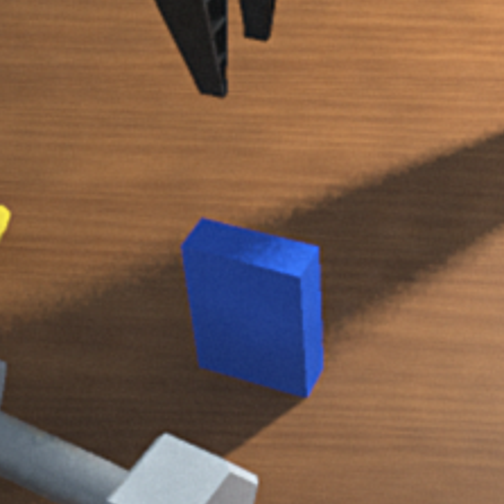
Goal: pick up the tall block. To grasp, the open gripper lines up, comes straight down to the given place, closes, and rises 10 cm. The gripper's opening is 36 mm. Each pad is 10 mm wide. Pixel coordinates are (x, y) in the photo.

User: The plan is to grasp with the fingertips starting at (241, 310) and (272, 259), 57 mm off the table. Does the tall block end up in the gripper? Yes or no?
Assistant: Yes
